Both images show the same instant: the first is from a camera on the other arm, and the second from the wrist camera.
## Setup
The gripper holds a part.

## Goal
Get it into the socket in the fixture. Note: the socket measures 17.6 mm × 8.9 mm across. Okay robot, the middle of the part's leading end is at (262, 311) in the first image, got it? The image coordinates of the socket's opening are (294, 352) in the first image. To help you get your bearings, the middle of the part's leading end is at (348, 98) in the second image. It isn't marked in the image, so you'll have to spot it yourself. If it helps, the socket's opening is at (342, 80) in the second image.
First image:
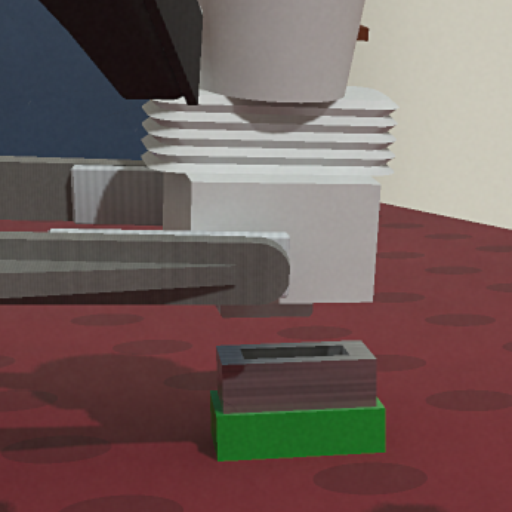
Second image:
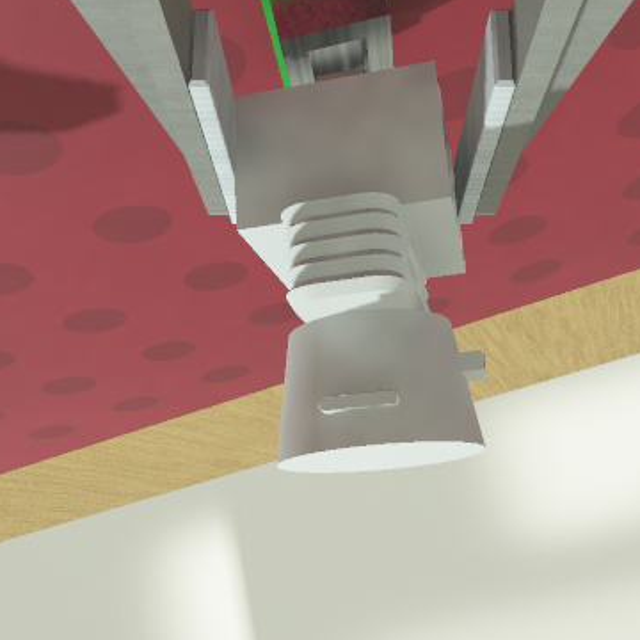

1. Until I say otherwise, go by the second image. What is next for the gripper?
Swing the part's back end 8 degrees right and 3 degrees towards the camera, pivoting on its tip. Roll it 7 degrees clockwise, as seen from its back end. Move the part 5.2 mm away from the camera. Then push it straight in.
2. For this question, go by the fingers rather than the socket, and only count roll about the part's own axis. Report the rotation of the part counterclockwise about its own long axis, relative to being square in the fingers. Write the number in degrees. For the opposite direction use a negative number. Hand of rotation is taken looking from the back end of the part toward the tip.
11
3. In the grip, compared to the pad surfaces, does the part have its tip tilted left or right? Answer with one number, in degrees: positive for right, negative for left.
-5
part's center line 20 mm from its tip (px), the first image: (268, 193)
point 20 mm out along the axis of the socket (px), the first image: (292, 233)
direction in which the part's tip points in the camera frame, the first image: [-0.09, 0.94, 0.33]
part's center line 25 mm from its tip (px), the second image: (362, 254)
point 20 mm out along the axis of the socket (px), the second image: (370, 189)
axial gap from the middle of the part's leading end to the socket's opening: 7.1 mm
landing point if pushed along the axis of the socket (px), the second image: (338, 59)
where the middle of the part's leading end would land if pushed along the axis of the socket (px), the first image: (263, 353)
